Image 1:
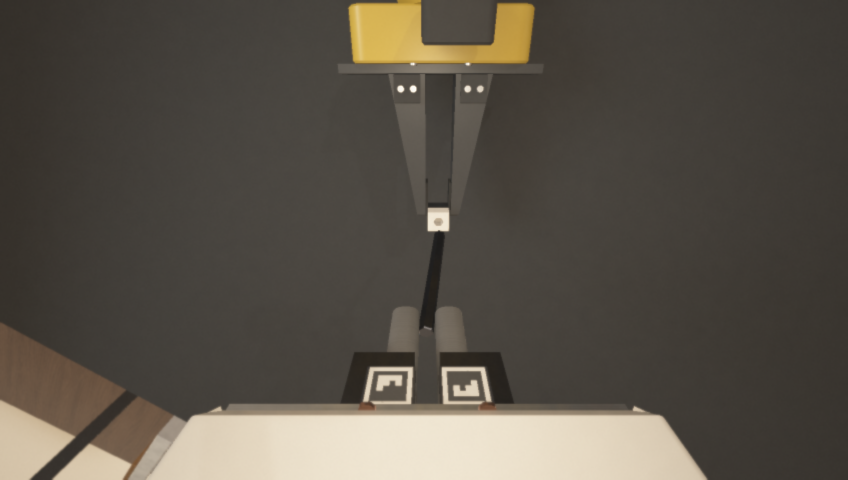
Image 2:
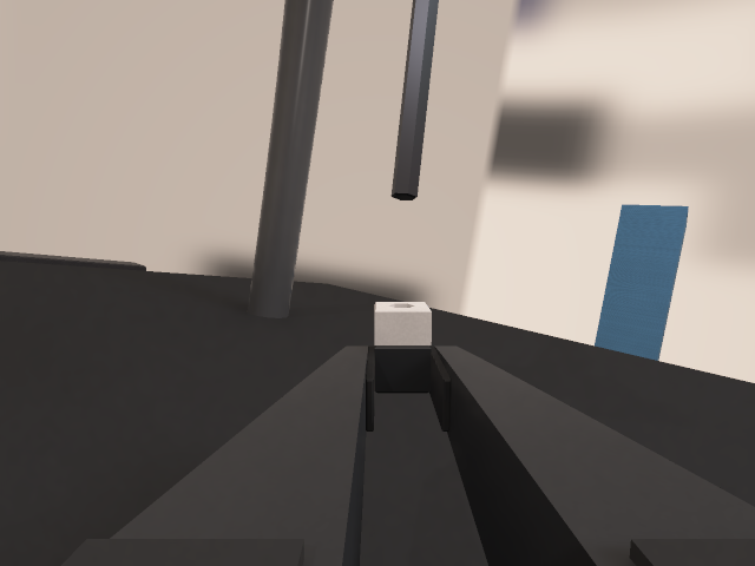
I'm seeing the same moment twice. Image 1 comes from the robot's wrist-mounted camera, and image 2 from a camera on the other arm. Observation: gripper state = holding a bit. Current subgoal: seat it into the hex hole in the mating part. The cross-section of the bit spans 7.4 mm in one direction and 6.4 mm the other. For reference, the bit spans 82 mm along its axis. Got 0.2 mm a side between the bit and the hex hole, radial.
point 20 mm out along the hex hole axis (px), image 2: (402, 236)
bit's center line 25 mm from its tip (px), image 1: (436, 256)
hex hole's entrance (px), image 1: (438, 222)

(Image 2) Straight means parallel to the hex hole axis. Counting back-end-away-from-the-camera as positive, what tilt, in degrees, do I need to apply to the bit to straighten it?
-8.2 degrees
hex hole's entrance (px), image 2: (401, 305)
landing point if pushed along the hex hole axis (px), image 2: (403, 308)
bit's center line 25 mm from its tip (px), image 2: (413, 107)

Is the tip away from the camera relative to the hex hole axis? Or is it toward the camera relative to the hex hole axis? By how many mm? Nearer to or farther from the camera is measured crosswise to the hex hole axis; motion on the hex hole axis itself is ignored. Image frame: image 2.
4 mm toward
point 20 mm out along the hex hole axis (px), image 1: (439, 233)
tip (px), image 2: (403, 197)
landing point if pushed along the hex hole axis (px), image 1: (438, 216)
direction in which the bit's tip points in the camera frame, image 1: [0.11, -0.55, 0.83]
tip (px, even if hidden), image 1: (439, 234)

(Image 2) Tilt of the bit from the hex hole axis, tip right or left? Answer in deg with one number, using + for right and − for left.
-5.8

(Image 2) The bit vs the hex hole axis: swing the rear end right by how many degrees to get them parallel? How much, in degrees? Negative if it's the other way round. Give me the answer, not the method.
-5.8

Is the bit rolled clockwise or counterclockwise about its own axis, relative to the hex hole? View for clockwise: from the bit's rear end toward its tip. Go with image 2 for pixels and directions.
clockwise
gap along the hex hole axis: 30 mm
